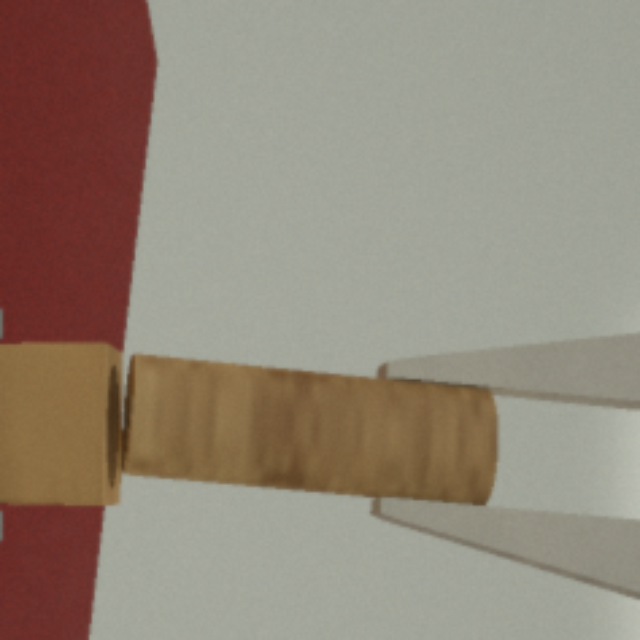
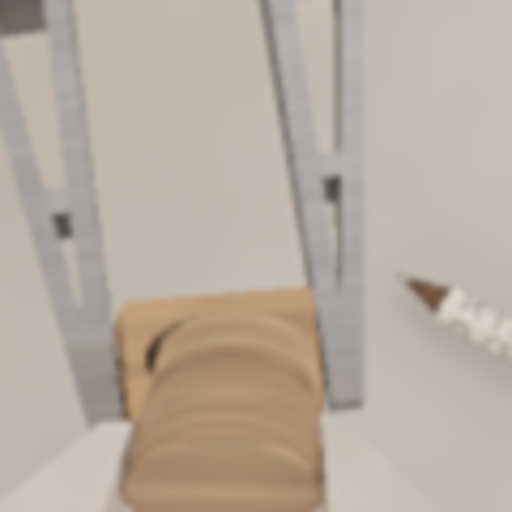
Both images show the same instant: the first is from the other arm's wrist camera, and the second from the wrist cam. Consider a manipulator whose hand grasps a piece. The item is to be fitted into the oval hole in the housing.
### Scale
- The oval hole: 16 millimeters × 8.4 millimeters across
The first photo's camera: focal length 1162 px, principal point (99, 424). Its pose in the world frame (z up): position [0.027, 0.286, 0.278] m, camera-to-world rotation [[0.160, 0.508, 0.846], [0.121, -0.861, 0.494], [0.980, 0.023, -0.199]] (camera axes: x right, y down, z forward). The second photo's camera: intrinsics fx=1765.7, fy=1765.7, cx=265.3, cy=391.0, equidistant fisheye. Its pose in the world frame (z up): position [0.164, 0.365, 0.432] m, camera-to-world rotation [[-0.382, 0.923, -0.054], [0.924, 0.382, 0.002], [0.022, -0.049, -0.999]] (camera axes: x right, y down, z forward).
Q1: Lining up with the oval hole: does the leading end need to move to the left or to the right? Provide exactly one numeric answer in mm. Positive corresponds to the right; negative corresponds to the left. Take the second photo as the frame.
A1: -2
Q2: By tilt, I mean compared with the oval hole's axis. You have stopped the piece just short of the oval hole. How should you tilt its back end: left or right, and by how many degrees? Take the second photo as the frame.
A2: Right, 3°
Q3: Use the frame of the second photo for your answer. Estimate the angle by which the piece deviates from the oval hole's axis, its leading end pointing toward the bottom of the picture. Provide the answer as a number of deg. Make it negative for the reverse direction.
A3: -17
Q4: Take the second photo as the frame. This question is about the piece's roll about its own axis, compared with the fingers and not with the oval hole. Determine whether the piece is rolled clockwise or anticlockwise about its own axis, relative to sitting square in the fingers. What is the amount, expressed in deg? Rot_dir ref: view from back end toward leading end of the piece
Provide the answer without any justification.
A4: 0°
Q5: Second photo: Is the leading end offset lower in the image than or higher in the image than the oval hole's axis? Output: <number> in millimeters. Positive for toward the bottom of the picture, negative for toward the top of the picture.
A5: 0
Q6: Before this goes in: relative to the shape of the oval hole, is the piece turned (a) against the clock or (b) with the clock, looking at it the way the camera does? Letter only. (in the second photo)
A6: b
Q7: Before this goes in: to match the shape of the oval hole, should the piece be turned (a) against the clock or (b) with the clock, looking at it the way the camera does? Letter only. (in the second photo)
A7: a
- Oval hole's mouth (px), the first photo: (113, 426)
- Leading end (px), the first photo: (126, 413)
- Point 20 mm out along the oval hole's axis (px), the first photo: (271, 427)
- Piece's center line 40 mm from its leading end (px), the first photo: (430, 442)
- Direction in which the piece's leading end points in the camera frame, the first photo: [-0.99, -0.10, -0.09]
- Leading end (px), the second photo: (237, 350)
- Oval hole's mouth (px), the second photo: (221, 353)
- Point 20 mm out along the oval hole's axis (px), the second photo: (224, 338)
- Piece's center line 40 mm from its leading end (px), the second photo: (225, 463)
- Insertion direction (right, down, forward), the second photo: [-0.04, 0.05, 1.00]
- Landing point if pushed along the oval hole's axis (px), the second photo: (237, 351)
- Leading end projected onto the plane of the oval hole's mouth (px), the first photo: (113, 413)
